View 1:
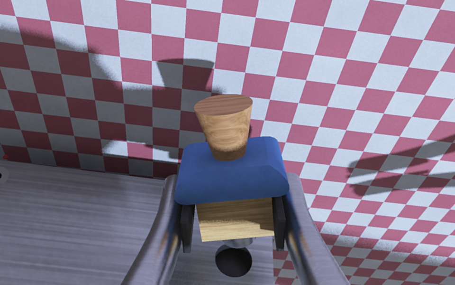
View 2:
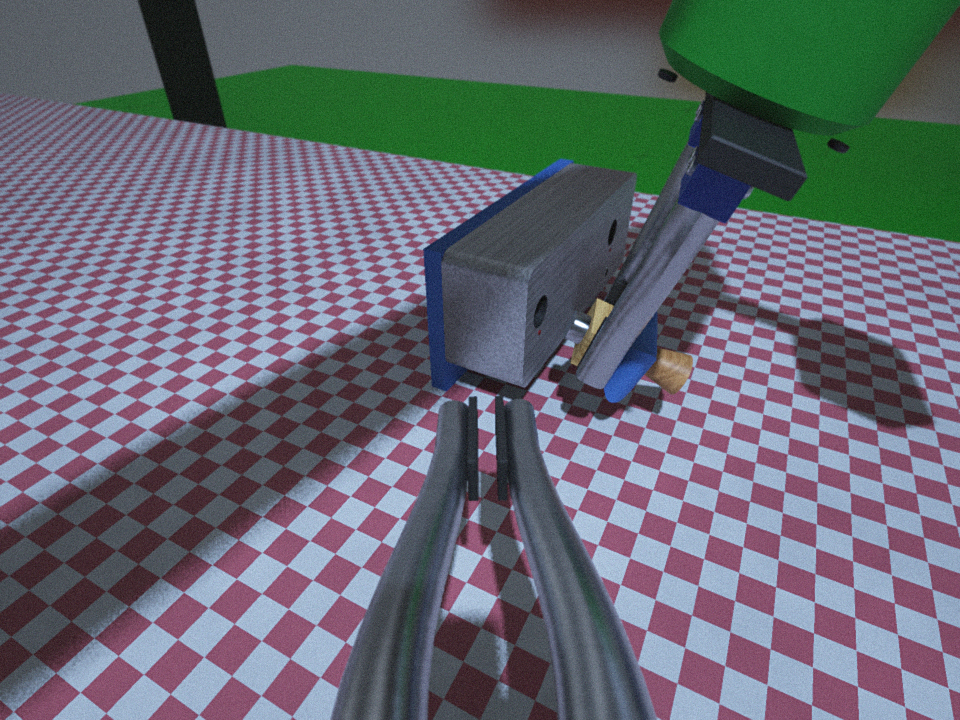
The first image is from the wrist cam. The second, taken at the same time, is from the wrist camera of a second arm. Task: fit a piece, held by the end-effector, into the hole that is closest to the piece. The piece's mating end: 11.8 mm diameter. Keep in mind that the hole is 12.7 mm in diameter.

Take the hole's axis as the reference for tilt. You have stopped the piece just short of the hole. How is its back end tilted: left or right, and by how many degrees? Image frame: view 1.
Left, 20°
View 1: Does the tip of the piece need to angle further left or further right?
Further left
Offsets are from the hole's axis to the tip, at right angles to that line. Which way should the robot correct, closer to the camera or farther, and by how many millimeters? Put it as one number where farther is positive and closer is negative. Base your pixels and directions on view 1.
-1.7 mm
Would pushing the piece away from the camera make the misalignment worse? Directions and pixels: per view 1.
Yes
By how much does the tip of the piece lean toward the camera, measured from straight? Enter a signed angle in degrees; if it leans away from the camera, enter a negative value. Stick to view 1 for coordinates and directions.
18°
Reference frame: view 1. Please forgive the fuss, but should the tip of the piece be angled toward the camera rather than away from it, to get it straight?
No
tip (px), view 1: [239, 236]
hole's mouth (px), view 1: [233, 259]
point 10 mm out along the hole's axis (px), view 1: [238, 245]
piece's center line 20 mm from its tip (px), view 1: [233, 185]
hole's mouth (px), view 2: [540, 311]
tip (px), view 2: [570, 323]
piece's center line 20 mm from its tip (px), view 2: [617, 345]
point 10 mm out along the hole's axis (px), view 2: [564, 318]
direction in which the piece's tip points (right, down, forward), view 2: [-0.91, -0.41, -0.04]
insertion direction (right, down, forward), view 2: [-0.88, -0.28, 0.39]
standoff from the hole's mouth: 12.2 mm
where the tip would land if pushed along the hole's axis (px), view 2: [540, 315]
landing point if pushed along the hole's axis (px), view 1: [233, 254]
